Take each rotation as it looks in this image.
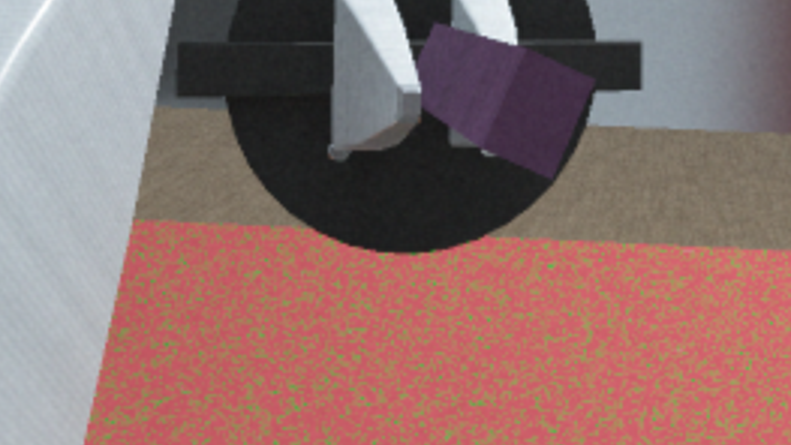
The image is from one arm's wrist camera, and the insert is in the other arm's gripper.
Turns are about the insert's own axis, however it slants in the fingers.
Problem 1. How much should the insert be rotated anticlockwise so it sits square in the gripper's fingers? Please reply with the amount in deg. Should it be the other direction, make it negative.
+24

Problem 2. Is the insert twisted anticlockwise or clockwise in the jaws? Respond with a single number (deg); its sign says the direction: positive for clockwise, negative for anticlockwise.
+24

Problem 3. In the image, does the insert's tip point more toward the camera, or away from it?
Toward
